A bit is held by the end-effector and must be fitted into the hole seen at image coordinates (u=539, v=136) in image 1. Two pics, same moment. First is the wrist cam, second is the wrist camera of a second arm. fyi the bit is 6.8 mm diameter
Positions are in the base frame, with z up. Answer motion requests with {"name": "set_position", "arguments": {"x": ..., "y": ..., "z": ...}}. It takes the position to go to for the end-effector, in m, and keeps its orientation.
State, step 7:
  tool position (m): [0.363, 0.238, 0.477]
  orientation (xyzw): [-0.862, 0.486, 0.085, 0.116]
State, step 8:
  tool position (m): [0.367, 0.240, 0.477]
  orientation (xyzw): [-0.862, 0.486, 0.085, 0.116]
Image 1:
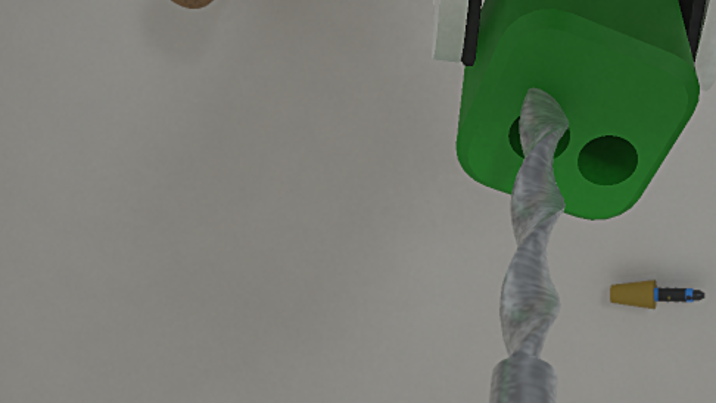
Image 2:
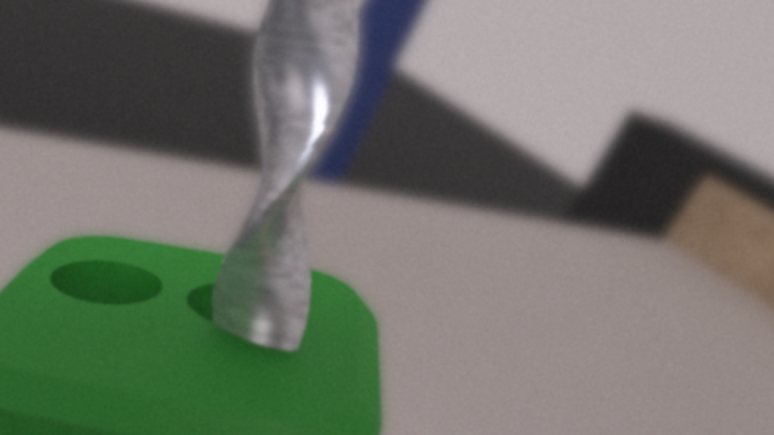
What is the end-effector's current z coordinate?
0.477 m
